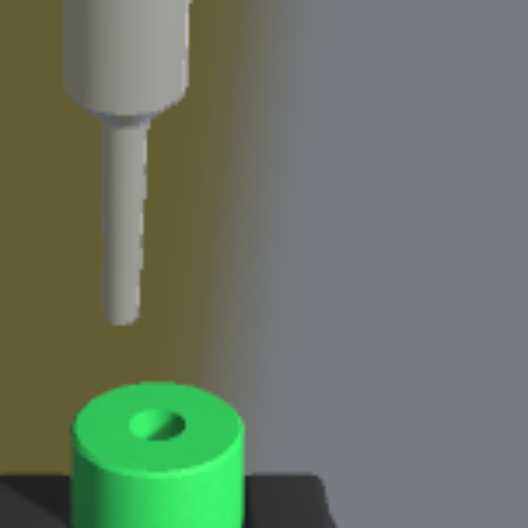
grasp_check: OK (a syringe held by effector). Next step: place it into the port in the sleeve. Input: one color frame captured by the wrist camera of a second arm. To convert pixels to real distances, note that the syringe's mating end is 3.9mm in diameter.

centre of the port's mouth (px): [157, 424]
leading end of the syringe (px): [120, 313]
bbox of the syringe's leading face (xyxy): [103, 303, 138, 325]
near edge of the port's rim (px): [157, 440]
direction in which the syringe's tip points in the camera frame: [-0.03, 0.90, 0.44]

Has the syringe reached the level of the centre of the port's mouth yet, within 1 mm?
no
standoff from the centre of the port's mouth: 9.8 mm
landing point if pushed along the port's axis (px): [121, 413]

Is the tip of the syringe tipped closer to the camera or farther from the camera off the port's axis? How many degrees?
farther, 10°

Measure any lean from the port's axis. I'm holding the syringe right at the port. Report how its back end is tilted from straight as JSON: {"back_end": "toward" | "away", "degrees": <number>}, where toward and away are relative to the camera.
{"back_end": "toward", "degrees": 10}

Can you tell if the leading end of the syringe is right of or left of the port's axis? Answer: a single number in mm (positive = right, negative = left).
-3.2

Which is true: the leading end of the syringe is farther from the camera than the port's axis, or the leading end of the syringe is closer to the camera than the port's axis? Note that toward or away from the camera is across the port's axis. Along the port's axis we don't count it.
farther

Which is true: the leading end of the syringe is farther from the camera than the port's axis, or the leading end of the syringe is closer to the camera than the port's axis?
farther
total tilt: 10°
